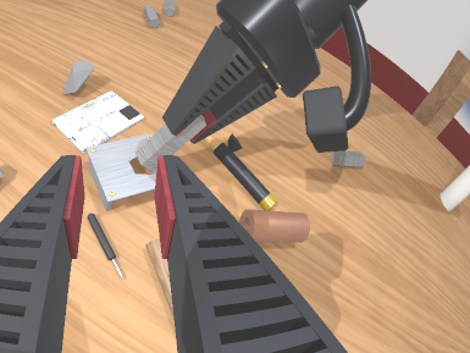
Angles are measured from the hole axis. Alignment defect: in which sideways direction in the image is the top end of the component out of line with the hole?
Right
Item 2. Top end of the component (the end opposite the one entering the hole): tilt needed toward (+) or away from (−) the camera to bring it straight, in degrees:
21°
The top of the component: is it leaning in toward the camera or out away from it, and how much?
Out away from the camera, 21 degrees
